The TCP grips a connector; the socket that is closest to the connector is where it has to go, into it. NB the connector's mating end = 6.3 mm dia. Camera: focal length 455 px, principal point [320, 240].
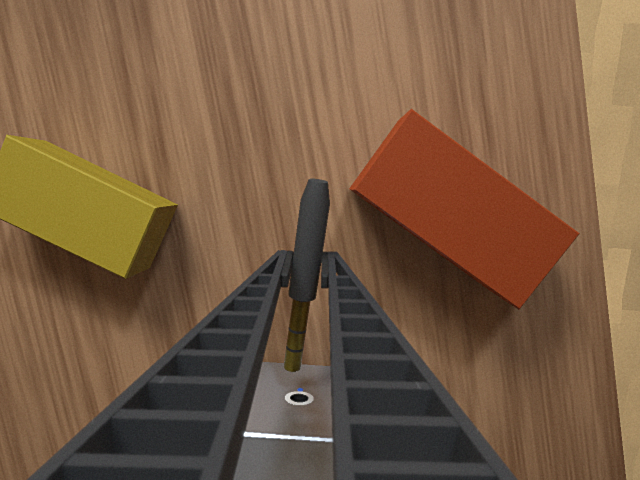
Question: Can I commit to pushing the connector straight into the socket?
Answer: Not yet. Tilt the connector's rear end 4 deg left and 10 deg to the far side, pivoting on its leading end. Move the connector 3.3 mm right and 4.7 mm to the near side. Then push it straight in.
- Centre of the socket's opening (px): [299, 398]
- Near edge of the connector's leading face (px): [291, 372]
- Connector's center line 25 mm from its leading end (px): [300, 308]
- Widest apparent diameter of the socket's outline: 19 px
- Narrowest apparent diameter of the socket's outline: 9 px
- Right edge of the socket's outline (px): [308, 398]
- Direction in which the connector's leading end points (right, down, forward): [-0.14, 0.95, 0.29]
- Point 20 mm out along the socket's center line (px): [302, 345]
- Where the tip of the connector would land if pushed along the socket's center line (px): [290, 391]
